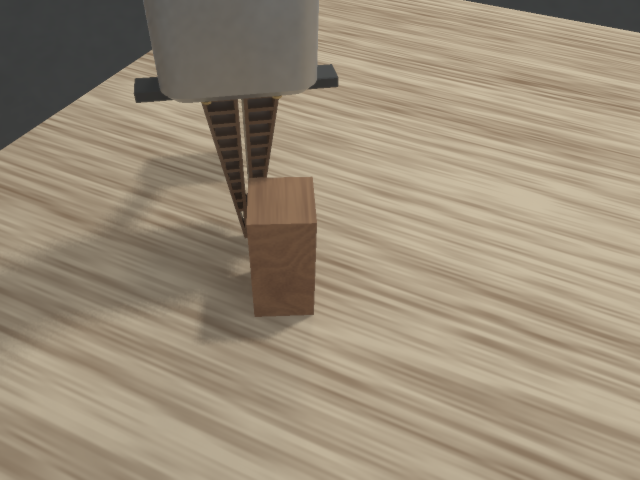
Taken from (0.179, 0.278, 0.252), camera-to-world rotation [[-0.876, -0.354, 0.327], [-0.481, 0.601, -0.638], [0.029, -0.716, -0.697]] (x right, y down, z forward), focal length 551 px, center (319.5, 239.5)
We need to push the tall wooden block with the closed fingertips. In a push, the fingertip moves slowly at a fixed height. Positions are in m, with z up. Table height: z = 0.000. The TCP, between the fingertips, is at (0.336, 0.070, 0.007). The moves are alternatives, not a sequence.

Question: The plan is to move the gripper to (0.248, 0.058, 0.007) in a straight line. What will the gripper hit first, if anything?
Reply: The tall wooden block

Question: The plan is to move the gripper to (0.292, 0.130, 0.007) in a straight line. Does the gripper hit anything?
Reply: Yes

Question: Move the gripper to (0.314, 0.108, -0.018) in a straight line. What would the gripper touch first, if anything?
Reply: The table
